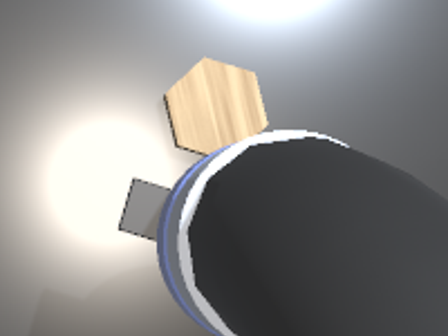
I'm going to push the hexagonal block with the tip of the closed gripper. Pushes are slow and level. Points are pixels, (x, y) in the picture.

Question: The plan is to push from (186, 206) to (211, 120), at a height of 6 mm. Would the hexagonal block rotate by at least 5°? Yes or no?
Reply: No

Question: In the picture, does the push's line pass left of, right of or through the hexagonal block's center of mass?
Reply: Through it
